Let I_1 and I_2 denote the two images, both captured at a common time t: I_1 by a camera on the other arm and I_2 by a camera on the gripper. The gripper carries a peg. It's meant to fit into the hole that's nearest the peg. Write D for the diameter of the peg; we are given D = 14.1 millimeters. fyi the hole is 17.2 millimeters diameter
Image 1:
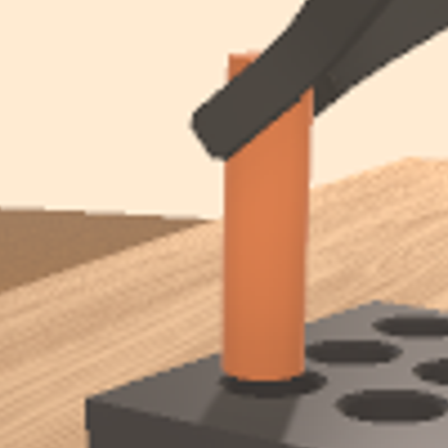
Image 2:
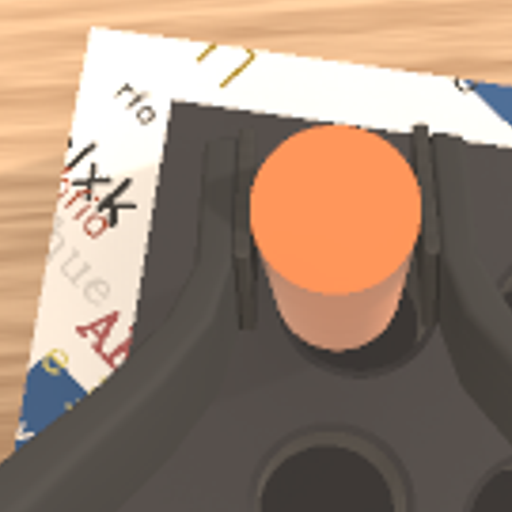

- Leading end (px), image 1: (263, 367)
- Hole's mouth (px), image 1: (272, 381)
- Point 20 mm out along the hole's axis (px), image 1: (272, 267)
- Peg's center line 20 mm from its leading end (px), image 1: (265, 252)
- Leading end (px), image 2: (337, 288)
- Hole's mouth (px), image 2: (359, 296)
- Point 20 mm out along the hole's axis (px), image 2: (367, 265)
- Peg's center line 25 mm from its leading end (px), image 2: (336, 257)
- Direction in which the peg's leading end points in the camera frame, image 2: [-0.02, 0.28, 0.96]
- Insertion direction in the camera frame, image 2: [-0.05, 0.32, 0.95]
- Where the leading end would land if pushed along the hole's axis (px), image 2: (336, 293)
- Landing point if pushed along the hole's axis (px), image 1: (263, 385)
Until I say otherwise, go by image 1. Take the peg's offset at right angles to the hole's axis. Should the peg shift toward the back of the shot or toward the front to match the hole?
Toward the back
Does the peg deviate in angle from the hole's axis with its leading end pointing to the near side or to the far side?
Far side
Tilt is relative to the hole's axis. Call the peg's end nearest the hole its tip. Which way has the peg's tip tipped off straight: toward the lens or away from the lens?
Away from the lens, by 2.9°.
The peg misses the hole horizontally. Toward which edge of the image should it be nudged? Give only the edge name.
right
